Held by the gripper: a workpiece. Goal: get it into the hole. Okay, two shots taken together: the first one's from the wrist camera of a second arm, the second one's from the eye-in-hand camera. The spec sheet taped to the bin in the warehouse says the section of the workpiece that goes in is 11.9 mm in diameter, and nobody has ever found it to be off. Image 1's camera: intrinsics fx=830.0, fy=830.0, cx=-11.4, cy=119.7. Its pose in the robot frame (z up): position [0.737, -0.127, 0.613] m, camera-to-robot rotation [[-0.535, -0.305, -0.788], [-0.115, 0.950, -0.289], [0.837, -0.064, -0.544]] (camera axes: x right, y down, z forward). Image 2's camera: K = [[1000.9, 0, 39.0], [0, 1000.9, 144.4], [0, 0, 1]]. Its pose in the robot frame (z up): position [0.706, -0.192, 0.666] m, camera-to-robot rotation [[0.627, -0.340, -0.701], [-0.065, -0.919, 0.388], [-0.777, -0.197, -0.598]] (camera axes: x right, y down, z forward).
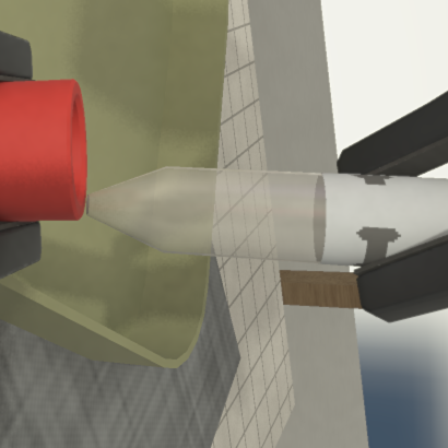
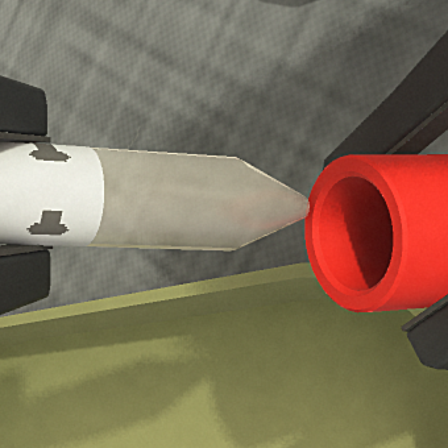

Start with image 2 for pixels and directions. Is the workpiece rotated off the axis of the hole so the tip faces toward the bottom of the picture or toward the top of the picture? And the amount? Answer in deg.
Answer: 4° down
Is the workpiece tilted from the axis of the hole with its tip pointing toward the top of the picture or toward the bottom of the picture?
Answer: Down
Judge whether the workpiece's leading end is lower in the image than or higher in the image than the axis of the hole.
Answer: Higher
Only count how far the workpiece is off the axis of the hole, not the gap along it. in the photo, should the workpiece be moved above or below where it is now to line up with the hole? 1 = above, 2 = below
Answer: 2
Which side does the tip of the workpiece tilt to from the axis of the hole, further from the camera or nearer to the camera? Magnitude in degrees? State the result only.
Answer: 1° nearer
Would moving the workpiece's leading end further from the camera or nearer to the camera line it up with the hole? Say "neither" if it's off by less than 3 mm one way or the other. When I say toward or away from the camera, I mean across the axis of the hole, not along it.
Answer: Nearer
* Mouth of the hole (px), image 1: (79, 149)
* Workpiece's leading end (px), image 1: (87, 204)
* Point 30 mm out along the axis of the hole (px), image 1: (315, 142)
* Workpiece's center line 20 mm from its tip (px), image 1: (235, 213)
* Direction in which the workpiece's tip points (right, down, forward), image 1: [-0.97, -0.03, 0.25]
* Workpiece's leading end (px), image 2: (302, 207)
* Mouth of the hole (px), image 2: (350, 233)
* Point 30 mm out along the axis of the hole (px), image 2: (128, 242)
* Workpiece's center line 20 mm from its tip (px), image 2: (164, 200)
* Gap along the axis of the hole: 0.3 mm
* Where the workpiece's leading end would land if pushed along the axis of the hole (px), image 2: (304, 207)
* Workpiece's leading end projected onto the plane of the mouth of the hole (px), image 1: (85, 204)
